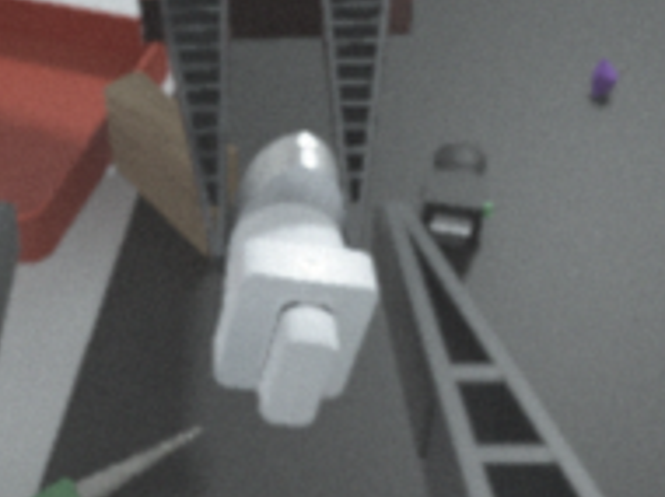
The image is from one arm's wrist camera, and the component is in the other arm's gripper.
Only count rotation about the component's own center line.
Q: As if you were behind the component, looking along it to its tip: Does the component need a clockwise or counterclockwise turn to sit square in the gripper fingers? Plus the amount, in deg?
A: Clockwise, 14 deg
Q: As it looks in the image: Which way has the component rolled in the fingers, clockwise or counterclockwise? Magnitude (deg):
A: Clockwise, 14 deg
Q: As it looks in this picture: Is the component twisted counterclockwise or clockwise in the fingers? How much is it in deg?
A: Clockwise, 14 deg
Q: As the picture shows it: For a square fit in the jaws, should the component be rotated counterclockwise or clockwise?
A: Counterclockwise
